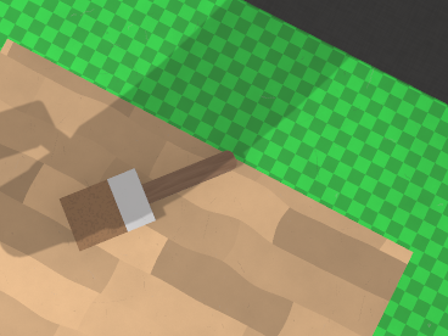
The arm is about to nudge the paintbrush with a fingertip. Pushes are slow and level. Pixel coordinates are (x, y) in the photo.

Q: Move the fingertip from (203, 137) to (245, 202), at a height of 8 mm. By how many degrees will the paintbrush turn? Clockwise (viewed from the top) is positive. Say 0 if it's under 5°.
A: 26
